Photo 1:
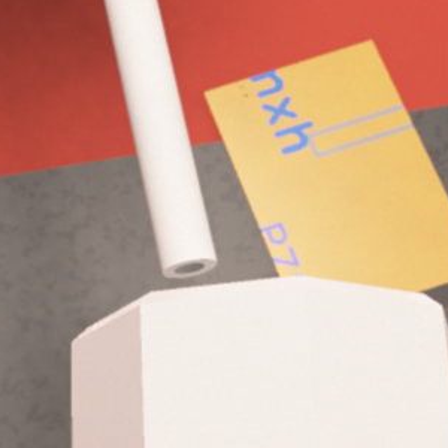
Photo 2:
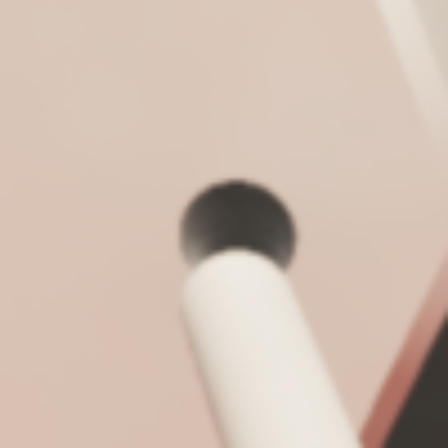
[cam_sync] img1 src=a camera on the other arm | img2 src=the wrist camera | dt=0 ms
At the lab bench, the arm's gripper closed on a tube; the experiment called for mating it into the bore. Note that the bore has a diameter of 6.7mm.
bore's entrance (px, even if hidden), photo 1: (199, 333)
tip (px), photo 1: (189, 268)
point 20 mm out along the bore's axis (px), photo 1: (191, 166)
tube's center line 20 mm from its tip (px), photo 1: (155, 111)
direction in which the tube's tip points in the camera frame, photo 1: [0.16, 0.92, -0.36]
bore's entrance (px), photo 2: (237, 237)
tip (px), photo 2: (237, 308)
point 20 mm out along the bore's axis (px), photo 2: (215, 333)
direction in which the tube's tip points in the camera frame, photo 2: [0.03, -0.14, 0.99]
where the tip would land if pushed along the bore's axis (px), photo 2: (245, 270)
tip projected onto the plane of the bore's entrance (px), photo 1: (192, 338)
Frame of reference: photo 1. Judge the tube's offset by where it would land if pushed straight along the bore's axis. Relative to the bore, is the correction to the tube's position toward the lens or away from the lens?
Toward the lens
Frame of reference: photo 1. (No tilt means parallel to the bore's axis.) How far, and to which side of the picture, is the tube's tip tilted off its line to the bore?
9° to the right
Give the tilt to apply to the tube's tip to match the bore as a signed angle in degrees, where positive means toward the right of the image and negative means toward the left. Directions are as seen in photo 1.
-9°
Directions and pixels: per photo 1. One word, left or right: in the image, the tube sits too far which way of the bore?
left
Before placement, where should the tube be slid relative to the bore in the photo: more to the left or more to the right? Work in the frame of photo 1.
It should be slid more to the right.
